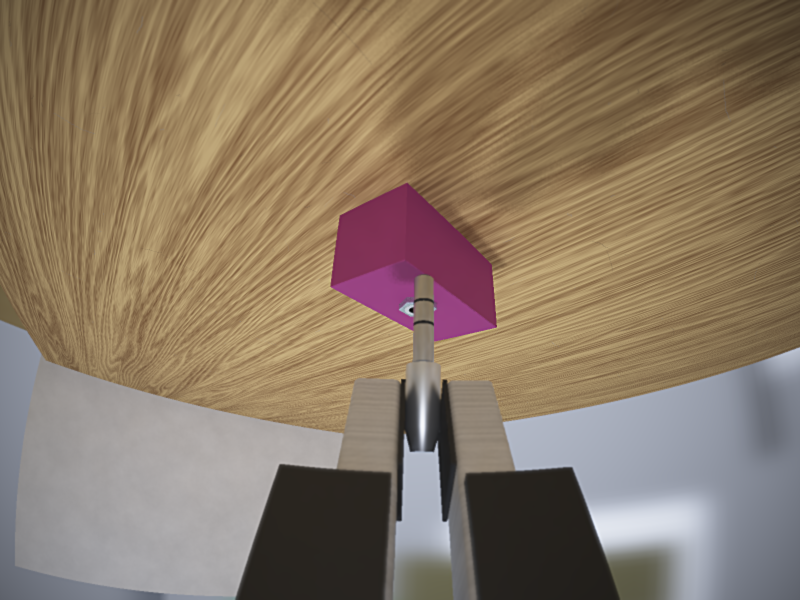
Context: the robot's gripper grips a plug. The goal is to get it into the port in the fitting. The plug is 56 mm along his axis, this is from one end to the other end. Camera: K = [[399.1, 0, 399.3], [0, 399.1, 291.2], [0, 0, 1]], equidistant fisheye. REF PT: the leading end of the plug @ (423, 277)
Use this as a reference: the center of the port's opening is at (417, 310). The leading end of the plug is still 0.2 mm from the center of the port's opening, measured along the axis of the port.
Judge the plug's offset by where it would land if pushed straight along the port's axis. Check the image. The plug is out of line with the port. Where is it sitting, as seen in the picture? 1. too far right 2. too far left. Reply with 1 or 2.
1

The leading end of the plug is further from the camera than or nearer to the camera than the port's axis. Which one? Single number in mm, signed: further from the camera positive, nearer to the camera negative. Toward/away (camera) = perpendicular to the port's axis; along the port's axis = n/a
-26.9

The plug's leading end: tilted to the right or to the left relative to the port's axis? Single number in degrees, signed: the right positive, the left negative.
0.0

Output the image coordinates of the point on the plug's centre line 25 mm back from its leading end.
(423, 350)

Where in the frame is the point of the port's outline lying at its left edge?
(408, 310)

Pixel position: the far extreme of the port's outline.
(417, 313)

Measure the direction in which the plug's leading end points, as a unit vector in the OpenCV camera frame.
[0.03, -0.89, 0.45]

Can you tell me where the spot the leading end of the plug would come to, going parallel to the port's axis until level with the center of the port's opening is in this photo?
(423, 276)

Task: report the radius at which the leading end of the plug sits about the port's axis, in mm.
27.0
